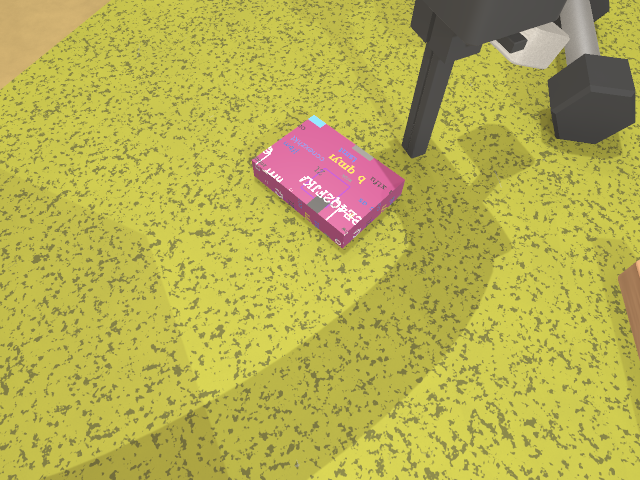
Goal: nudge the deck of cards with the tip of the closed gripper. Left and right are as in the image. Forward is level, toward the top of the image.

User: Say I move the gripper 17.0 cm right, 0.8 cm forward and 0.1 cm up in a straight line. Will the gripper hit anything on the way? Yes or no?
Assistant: Yes
